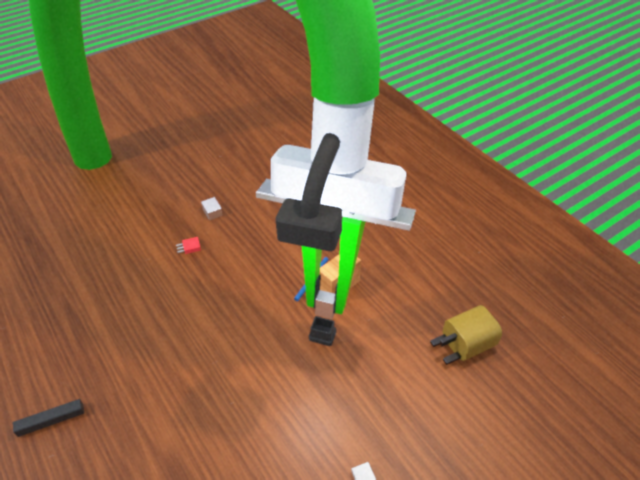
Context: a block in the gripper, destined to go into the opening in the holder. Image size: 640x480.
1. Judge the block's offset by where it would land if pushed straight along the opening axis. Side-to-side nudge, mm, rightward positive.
-2.9 mm
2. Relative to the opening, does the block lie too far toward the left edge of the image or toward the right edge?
It lies too far toward the right edge.
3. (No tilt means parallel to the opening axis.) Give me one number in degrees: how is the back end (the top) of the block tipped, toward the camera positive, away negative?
-6°
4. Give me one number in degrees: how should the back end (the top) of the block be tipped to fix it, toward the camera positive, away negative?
+6°
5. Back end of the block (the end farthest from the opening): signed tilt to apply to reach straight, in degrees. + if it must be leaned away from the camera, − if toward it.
-6°
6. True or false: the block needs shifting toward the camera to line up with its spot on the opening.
False
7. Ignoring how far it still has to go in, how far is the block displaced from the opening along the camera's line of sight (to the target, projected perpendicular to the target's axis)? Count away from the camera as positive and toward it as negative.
-2.0 mm
